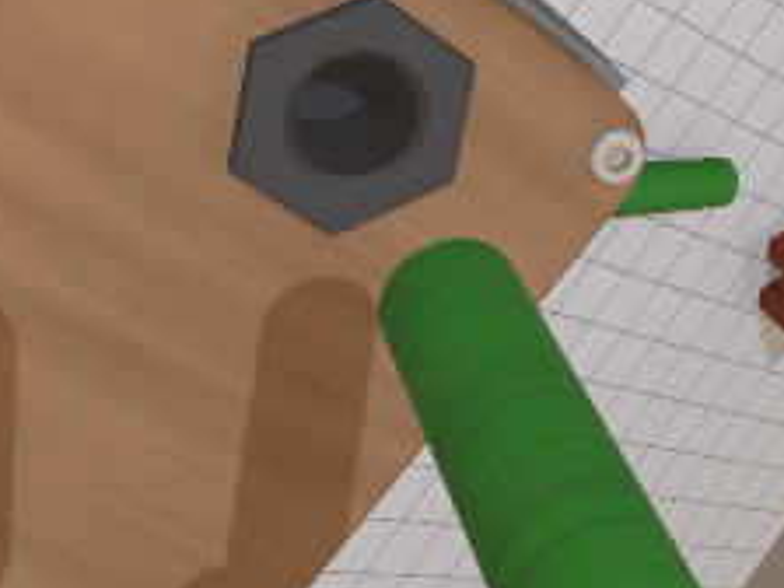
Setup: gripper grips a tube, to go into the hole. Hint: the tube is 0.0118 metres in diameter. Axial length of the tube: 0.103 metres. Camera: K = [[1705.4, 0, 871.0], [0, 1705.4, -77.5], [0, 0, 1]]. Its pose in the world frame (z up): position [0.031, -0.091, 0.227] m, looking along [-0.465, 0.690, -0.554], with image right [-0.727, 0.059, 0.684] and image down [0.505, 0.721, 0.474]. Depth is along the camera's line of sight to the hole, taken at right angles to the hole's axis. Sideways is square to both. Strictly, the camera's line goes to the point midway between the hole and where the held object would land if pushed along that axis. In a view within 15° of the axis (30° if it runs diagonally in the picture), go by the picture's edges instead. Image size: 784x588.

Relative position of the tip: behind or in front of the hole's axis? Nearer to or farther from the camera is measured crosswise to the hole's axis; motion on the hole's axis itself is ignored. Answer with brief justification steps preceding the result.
Tip at (449, 301), hole at (357, 118)
Gap along the axis ≈ 40.2 mm
Pushed straight in, it lands at (359, 136)
Its miss has a component of 17.1 px away from the viewer
Scale that way ≈ 8.84 px/mm
Offset = 17.1 / 8.84 = 1.9 mm
Final answer: behind
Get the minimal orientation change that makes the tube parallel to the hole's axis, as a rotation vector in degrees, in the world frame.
[3, -1, -1]
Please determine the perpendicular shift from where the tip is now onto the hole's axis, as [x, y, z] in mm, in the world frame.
[-0.7, -1.8, -0.7]
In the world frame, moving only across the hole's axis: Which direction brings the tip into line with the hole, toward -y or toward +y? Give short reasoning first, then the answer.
Move to the right ≈ 0.7 mm, along [-0.98, -0.07, 0.18]
Move away from the viewer ≈ -1.9 mm, along [0.01, 0.92, 0.40]
y: 0.7 × -0.07 + -1.9 × 0.92 = -1.8 mm
Final answer: -y
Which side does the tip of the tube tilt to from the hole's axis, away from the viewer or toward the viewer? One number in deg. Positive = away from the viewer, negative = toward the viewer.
-3
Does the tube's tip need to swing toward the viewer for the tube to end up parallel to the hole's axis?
no
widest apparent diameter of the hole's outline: 135 px
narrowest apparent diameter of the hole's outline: 118 px
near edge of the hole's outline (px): (328, 65)
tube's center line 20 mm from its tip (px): (513, 431)
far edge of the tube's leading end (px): (477, 352)
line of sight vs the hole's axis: 23 degrees
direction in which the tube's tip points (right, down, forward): [-0.45, -0.29, 0.85]
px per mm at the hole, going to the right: 10.1
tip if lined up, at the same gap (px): (446, 280)
